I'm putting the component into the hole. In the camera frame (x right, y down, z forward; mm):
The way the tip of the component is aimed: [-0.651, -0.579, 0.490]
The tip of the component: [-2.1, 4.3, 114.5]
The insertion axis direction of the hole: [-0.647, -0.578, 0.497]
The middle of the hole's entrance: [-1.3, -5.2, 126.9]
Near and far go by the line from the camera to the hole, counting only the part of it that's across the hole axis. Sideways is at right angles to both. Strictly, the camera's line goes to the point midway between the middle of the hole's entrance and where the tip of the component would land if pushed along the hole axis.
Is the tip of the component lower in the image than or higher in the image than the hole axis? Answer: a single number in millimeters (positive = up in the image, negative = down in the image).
-7.6
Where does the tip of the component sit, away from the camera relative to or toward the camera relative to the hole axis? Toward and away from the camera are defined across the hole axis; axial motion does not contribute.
Toward
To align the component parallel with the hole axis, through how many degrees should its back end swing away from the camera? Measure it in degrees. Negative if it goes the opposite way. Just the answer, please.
-0.5
